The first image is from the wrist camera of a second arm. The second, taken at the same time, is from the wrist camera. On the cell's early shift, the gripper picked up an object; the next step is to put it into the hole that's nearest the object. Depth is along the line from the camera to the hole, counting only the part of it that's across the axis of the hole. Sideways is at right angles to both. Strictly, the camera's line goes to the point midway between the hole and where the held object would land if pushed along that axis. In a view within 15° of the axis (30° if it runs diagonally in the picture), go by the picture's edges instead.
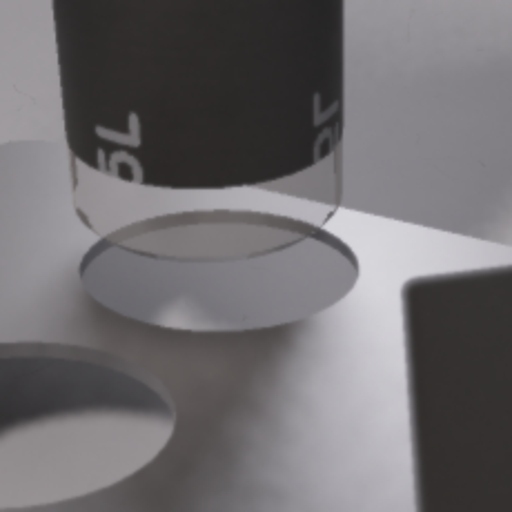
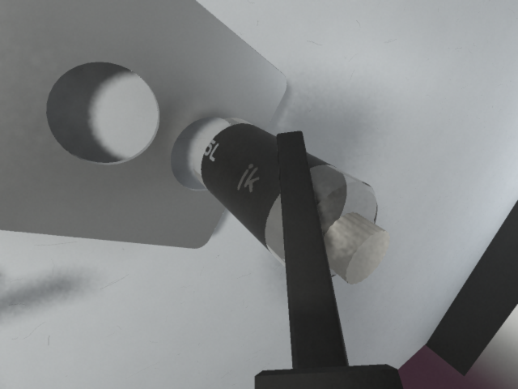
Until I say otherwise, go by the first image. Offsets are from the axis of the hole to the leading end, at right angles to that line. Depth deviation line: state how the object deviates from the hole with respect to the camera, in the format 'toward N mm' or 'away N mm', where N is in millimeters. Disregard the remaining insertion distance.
away 7.9 mm

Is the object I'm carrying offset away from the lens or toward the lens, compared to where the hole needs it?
It's offset away from the lens.

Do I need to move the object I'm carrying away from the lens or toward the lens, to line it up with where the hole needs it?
I need to move it toward the lens.

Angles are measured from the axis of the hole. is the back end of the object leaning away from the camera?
no

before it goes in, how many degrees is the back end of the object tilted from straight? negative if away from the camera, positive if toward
+3°

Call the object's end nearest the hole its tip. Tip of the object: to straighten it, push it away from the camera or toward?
Toward

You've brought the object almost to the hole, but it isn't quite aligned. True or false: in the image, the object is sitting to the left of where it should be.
True
